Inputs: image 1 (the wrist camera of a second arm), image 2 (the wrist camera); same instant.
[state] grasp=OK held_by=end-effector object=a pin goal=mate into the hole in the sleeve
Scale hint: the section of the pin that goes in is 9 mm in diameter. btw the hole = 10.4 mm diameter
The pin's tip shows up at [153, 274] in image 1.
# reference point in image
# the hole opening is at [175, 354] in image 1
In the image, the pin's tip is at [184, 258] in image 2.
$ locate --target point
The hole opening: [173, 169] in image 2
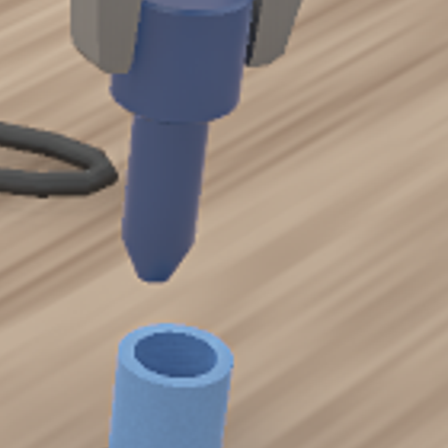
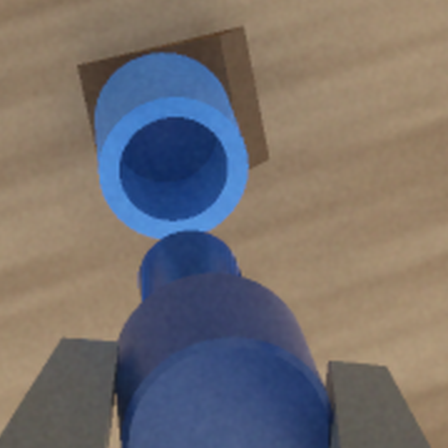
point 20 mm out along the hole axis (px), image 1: [192, 213]
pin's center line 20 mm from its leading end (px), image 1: [169, 130]
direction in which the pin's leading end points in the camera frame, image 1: [-0.03, 0.84, 0.54]
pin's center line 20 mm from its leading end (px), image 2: [204, 340]
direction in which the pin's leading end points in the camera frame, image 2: [-0.14, -0.23, 0.96]
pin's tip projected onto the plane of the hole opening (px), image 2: [177, 227]
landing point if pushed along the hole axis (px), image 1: [147, 331]
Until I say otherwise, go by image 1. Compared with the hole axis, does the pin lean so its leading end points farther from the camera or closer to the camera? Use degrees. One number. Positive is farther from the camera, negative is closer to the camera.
1
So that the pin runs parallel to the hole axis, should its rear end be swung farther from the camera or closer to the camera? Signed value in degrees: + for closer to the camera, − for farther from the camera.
-1
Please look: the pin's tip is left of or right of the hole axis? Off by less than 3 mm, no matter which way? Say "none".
left
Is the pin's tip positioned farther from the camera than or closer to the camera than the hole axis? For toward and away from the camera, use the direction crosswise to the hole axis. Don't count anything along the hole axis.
farther
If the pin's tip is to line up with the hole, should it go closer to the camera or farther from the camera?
closer
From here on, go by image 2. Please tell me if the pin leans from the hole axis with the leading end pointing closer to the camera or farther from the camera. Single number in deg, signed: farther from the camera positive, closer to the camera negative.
1
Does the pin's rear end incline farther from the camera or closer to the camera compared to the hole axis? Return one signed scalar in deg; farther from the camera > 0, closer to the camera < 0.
-1
